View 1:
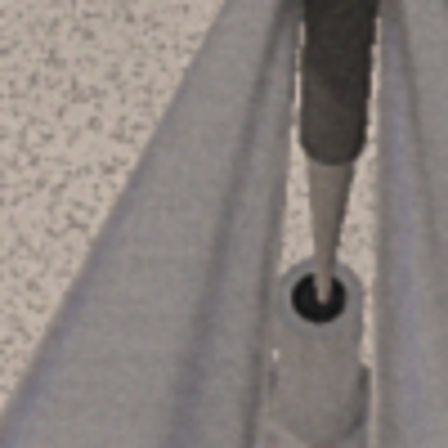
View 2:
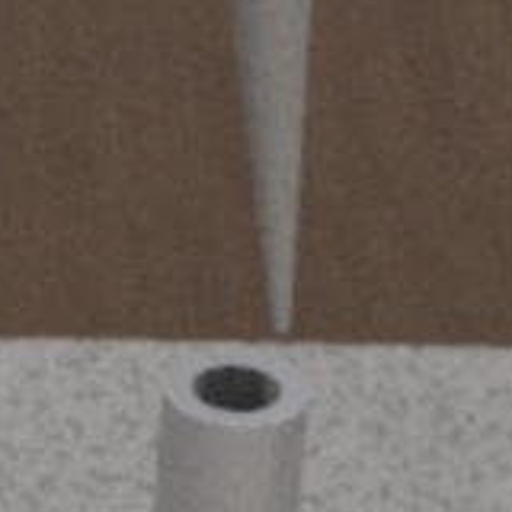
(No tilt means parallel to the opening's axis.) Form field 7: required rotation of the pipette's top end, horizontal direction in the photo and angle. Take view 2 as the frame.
Right, 6°
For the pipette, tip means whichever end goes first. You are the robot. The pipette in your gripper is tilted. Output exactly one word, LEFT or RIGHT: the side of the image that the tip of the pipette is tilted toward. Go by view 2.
RIGHT
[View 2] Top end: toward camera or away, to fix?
toward
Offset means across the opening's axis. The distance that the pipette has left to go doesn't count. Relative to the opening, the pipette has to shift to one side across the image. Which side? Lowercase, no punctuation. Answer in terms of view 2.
left
